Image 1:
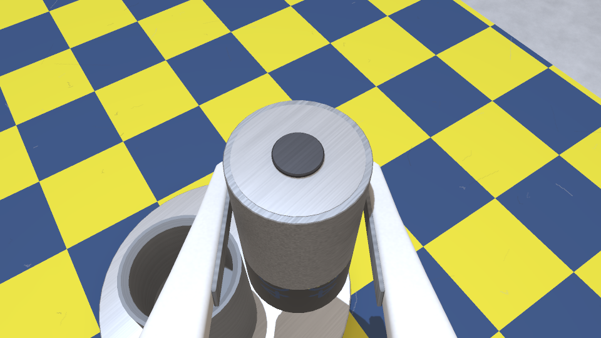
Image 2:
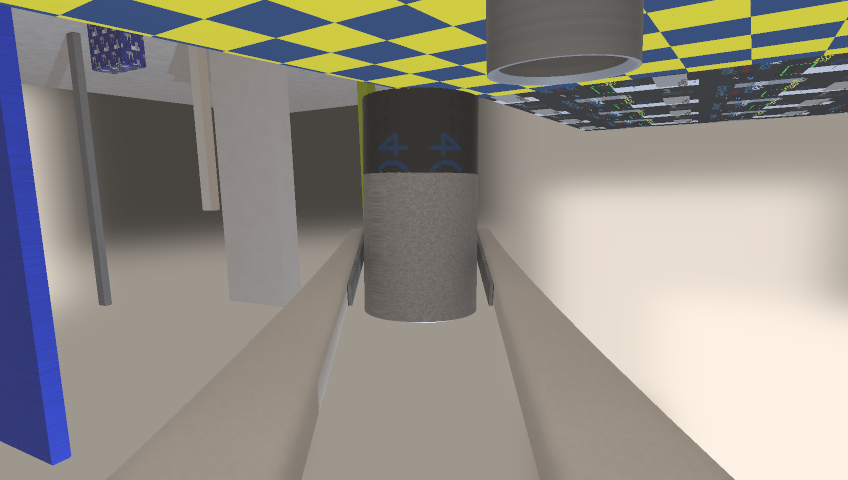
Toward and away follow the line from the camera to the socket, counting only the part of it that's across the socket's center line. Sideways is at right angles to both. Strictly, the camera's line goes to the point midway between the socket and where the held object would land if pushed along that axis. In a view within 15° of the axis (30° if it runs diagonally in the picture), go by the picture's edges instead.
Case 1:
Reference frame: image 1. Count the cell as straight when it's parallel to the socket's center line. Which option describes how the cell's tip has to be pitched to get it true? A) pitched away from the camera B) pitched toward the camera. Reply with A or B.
B
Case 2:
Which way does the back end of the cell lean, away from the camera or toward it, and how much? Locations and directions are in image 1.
Toward the camera, 2 degrees.
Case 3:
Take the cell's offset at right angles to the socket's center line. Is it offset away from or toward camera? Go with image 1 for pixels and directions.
Toward
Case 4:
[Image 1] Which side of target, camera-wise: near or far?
Near.
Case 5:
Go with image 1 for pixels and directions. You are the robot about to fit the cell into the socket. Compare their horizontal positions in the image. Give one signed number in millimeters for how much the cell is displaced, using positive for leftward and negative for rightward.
-37 mm
